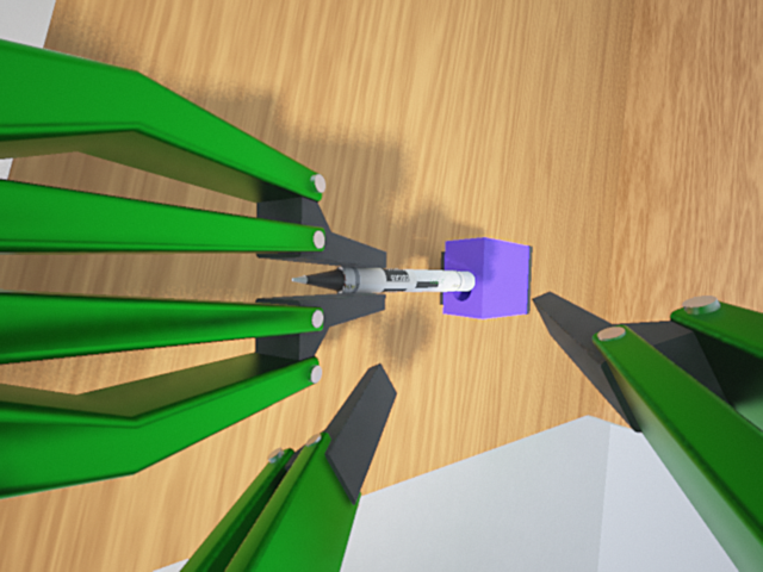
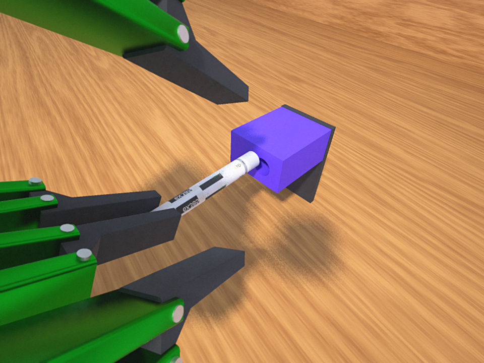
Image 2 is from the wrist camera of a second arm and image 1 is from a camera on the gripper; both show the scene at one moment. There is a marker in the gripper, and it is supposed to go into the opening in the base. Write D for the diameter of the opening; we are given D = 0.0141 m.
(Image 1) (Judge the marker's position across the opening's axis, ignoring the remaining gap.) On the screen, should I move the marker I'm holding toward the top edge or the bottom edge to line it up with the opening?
bottom

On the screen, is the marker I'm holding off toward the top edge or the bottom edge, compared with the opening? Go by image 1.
top

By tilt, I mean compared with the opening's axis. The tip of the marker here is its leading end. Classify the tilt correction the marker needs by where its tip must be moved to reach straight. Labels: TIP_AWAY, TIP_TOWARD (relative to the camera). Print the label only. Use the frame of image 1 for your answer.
TIP_AWAY

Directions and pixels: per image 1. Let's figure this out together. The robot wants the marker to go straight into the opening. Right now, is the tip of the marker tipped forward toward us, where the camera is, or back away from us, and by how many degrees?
Forward toward us, 2 degrees.

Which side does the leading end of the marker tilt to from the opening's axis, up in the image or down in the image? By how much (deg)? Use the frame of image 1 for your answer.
up, 1 degree

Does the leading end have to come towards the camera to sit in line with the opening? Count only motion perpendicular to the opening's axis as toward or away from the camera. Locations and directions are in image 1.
no

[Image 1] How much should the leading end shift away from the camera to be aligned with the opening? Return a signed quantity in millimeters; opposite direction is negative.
6
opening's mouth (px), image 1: (461, 290)
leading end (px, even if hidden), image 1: (467, 281)
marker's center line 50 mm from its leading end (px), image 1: (406, 280)
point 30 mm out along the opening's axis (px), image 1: (429, 290)
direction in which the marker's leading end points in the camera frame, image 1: [0.79, -0.01, 0.61]
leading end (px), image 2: (254, 158)
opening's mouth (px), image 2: (261, 166)
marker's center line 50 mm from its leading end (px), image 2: (197, 194)
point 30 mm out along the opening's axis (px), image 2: (230, 186)
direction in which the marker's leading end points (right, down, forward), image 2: [0.70, -0.48, 0.53]
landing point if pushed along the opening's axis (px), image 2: (256, 156)
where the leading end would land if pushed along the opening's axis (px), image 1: (469, 281)

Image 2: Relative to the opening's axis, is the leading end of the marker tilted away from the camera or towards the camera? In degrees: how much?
towards, 1 degree

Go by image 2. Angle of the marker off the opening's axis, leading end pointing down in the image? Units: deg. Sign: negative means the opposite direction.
-2
